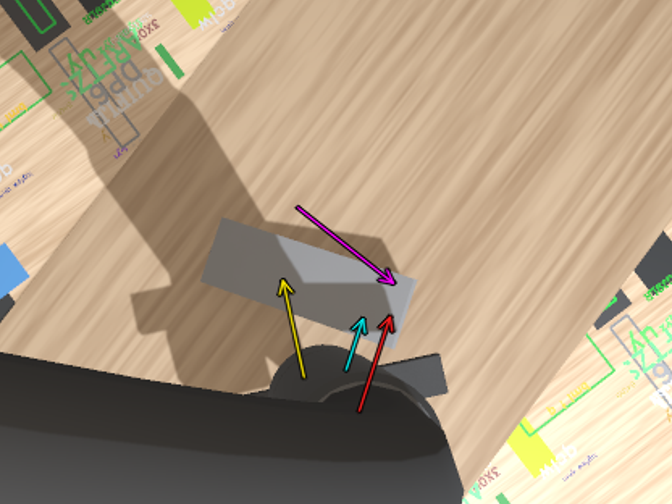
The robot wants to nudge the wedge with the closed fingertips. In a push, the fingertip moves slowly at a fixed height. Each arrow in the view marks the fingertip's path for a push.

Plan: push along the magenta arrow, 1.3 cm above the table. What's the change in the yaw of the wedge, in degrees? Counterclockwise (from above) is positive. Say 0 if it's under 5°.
-11
